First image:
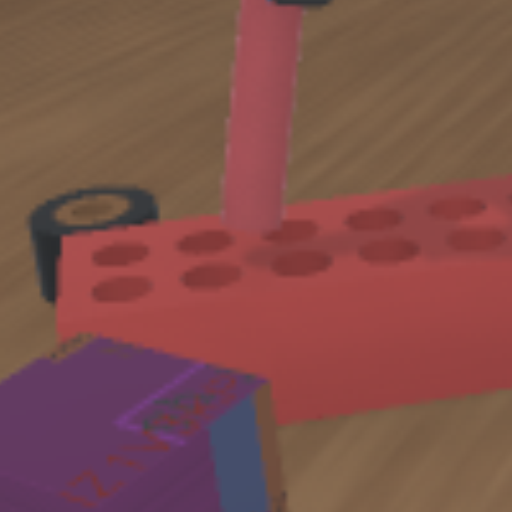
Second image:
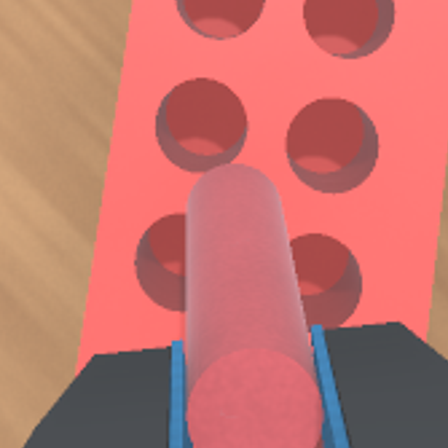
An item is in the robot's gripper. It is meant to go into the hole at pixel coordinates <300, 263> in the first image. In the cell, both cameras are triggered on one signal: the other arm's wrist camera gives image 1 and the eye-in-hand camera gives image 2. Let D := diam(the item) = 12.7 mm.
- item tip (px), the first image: (251, 223)
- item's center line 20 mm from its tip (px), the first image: (259, 127)
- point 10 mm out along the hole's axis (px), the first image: (295, 217)
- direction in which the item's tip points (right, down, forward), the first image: [-0.15, 0.95, 0.27]
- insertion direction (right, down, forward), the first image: [0.01, 0.92, 0.40]
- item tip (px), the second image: (234, 210)
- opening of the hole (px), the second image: (181, 262)
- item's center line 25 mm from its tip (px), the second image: (241, 285)
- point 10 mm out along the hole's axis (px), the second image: (178, 275)
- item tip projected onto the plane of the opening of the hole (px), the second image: (234, 203)
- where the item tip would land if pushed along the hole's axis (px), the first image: (255, 258)

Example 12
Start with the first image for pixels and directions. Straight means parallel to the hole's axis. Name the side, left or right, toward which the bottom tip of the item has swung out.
left

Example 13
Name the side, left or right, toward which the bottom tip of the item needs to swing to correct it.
right

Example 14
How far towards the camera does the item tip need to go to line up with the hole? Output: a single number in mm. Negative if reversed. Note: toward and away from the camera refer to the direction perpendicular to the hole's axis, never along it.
5.5

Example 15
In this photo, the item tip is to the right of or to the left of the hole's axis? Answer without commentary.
left

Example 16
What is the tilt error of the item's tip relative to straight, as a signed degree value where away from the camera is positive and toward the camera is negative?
-5°

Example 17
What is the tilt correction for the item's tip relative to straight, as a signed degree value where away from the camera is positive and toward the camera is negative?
+5°

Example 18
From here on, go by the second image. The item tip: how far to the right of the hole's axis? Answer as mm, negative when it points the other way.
7.2
